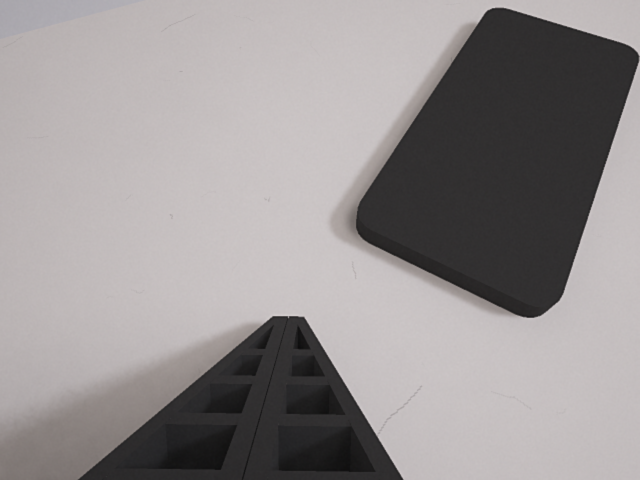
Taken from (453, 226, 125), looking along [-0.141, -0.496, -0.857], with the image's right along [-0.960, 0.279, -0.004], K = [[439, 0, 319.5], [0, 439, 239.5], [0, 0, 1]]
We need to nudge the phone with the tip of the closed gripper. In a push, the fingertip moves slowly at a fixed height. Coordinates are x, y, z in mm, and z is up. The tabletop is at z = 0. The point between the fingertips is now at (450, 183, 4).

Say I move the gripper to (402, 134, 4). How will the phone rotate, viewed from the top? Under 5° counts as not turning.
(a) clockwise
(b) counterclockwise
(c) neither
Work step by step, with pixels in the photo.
The push goes from (288, 333) to (386, 168).
In the photo, it goes mostly up.
The center of mass is at (511, 130).
The push's line passes left of the center of mass.
Pushing up, left of the center of mass, turns it clockwise.
Answer: a
